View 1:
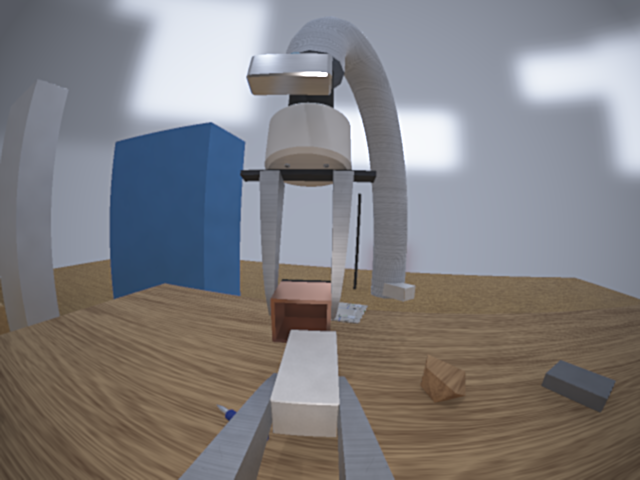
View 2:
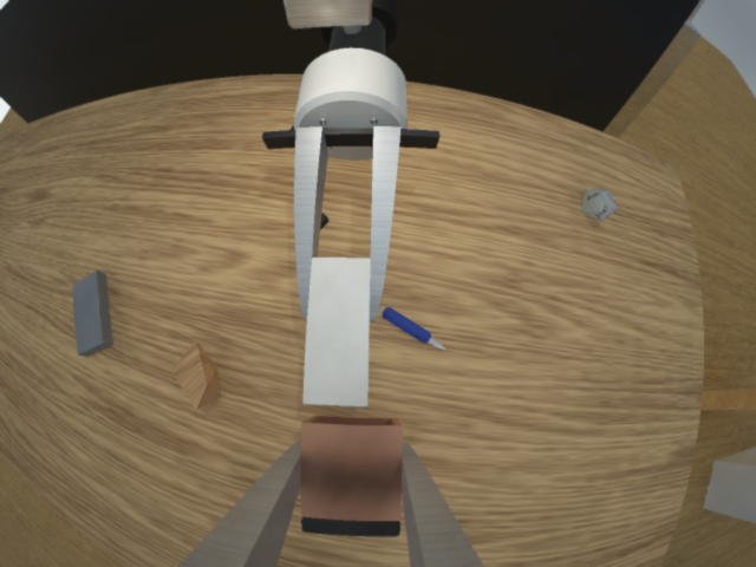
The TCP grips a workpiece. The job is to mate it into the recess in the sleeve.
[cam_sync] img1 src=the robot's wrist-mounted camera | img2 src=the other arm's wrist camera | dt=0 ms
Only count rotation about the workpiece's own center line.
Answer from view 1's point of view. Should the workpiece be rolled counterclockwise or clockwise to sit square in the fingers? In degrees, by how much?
0°
